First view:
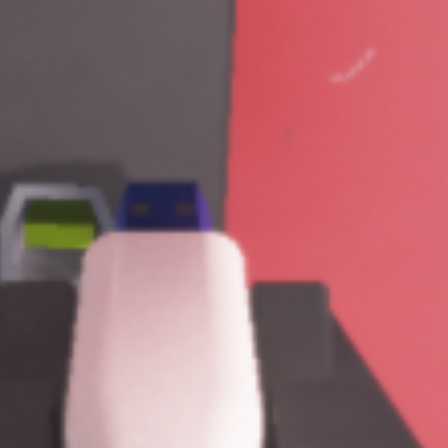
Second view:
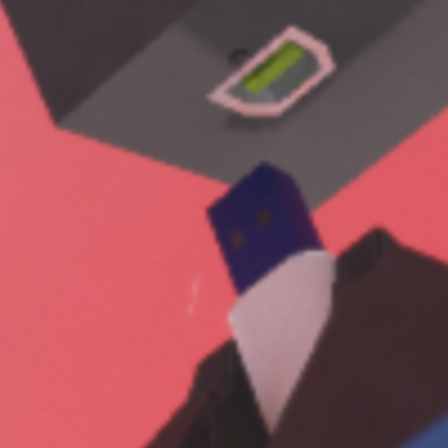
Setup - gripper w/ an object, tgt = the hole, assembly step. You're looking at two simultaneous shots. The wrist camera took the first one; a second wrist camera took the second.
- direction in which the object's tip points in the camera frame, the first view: [0.00, -0.56, 0.83]
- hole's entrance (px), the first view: [58, 239]
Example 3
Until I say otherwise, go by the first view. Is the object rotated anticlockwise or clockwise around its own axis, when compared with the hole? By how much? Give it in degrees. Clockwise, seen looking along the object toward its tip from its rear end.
anticlockwise, 1 deg
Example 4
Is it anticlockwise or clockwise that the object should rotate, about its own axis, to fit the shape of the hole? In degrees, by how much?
clockwise, 1 deg
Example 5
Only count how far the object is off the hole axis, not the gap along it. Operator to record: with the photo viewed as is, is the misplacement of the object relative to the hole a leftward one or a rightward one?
Rightward
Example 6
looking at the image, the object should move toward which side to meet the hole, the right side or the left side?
the left side
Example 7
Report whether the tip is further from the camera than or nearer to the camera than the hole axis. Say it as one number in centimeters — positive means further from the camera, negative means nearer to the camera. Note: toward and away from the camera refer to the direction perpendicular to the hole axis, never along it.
-0.55
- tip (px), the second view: [256, 194]
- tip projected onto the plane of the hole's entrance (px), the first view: [163, 197]
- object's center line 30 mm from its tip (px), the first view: [162, 433]
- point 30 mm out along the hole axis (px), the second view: [421, 339]
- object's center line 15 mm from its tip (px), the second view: [306, 317]
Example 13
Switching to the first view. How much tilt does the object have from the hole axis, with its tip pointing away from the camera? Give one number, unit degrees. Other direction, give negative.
-9
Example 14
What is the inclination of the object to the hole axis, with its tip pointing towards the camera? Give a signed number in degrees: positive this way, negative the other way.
9
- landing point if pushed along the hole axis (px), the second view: [231, 145]
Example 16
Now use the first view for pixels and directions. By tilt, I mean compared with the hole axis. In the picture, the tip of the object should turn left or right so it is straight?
right
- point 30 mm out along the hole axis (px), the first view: [19, 382]
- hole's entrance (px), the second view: [278, 76]
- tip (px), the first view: [162, 218]
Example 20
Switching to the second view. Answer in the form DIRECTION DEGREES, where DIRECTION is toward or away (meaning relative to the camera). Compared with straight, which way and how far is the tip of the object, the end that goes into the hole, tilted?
away 8
